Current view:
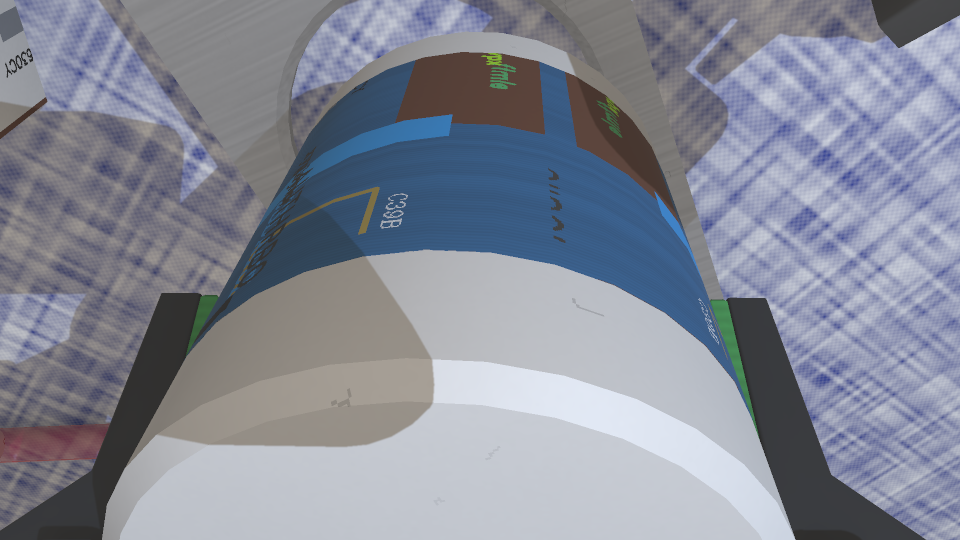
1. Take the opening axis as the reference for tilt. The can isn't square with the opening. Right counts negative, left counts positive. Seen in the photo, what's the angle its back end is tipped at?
3°
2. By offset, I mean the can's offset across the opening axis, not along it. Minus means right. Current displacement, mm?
-7 mm
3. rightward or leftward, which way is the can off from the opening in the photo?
rightward
